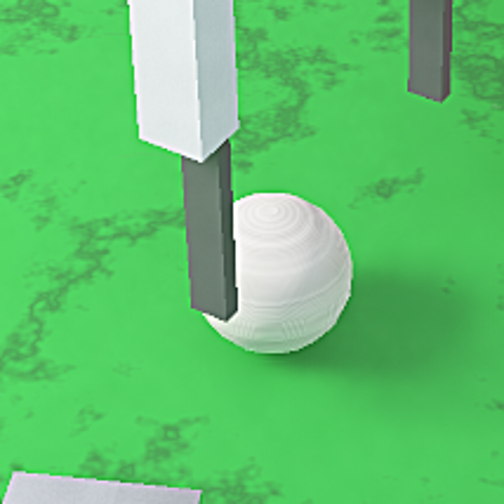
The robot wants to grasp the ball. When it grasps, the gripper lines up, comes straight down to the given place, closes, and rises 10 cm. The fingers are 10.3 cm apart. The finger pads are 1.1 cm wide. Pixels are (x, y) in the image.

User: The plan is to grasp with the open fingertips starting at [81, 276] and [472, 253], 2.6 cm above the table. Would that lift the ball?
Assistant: Yes.
